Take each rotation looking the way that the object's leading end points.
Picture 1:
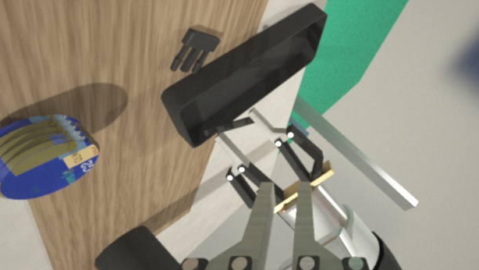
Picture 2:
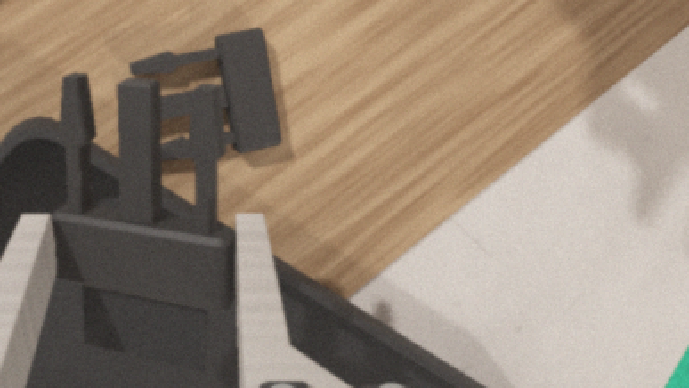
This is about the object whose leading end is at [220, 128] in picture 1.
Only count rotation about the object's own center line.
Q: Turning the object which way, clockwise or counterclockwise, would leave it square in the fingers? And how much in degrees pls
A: clockwise, 19°
